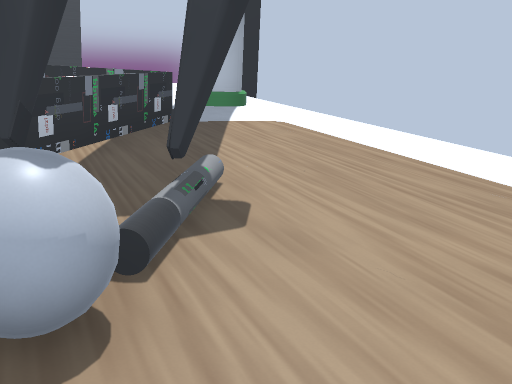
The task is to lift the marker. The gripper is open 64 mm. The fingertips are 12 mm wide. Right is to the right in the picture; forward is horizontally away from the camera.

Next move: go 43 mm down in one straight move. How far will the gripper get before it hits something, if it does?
About 13 mm
